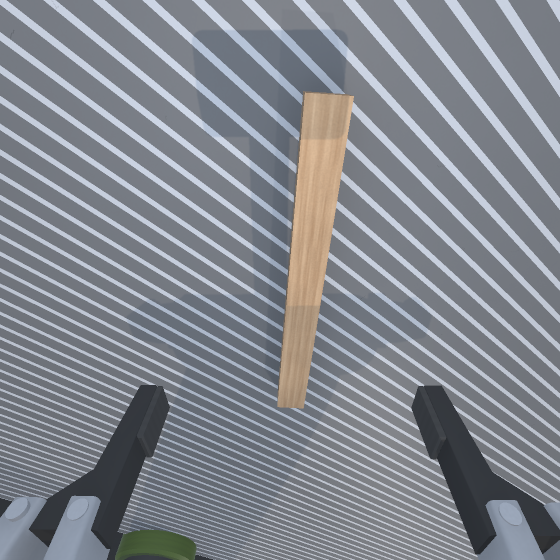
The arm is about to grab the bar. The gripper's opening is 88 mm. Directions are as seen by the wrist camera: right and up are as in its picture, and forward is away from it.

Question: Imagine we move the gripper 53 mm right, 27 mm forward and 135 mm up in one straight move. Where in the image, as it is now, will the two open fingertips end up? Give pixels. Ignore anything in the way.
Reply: (307, 70) and (508, 64)

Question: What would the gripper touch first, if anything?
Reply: The table

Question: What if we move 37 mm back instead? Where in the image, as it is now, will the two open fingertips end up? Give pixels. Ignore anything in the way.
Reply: (112, 452) and (481, 455)

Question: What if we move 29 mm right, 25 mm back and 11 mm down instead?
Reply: (240, 467) and (559, 470)

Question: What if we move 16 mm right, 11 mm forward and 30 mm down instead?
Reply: (216, 462) and (442, 464)

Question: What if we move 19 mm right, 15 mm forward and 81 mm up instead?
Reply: (225, 184) and (444, 180)
